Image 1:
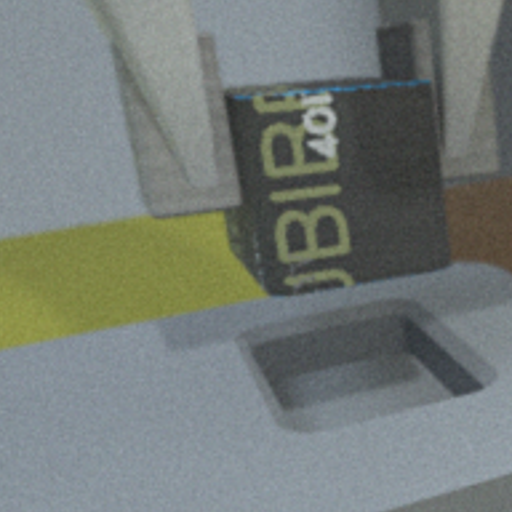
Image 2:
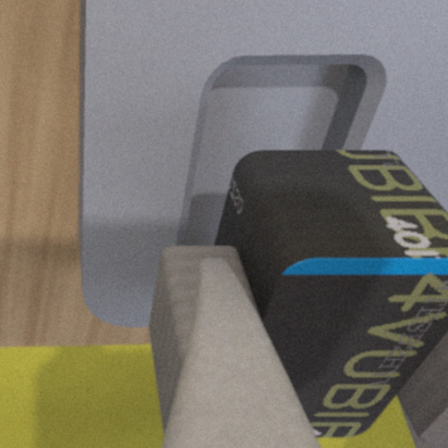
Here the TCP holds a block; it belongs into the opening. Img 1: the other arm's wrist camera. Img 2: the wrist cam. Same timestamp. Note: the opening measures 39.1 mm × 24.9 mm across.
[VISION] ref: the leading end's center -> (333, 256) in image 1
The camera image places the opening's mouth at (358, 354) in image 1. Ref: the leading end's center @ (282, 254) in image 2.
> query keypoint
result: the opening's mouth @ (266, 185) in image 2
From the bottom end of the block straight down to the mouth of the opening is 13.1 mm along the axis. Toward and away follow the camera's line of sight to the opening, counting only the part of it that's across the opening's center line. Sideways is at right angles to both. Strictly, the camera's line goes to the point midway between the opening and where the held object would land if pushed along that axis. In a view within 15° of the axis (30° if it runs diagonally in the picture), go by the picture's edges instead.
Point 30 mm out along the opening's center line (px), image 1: (324, 142)
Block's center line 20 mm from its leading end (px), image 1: (311, 111)
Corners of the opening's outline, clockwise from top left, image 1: (244, 332), (401, 299), (492, 381), (298, 431)
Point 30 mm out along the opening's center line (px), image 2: (334, 295)
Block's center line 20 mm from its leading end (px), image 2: (323, 346)
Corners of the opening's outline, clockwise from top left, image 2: (218, 69), (380, 68), (302, 270), (181, 272)
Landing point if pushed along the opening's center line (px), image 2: (259, 212)
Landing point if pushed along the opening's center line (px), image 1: (347, 342)

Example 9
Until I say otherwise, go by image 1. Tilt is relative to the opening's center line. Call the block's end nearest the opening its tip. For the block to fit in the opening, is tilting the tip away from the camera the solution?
Yes

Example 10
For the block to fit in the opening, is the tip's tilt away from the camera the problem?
No

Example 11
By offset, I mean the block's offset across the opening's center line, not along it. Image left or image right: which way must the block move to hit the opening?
Image right

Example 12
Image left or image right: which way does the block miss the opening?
Image left

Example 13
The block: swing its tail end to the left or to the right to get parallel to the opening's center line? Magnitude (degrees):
Left, 0.8°

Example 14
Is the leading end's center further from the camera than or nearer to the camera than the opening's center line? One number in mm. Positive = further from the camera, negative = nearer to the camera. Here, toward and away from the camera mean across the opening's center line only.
+5.5

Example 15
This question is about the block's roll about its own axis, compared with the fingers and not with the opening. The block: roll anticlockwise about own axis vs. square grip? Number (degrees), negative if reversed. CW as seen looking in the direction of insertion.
0.0

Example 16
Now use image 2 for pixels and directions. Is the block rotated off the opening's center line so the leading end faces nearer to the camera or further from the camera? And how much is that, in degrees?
Nearer, 1.8°
